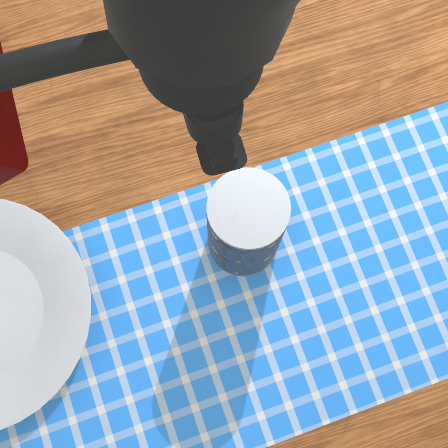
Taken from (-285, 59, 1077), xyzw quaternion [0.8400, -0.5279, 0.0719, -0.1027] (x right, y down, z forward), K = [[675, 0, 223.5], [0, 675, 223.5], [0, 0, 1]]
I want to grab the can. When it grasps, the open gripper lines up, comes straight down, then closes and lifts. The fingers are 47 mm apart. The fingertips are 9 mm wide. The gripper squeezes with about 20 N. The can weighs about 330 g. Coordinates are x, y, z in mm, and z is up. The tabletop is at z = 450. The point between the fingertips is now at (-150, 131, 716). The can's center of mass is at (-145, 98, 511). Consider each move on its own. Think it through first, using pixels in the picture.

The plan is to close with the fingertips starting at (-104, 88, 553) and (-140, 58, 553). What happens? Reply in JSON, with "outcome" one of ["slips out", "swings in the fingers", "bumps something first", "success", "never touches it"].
Open fingertips: (278, 175) and (294, 229)
Their height above the table: 103 mm
Way in: clear.
The fingers overlap it by 19 mm from their tips.
They meet a corner or a slope.
That's too steep for friction to hold.
Answer: {"outcome": "slips out"}

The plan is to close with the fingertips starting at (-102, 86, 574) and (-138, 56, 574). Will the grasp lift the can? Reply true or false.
Open fingertips: (284, 165) and (301, 221)
Their height above the table: 124 mm
Way in: clear.
Between the pads: nothing. They close 2 mm short of it.
Answer: false
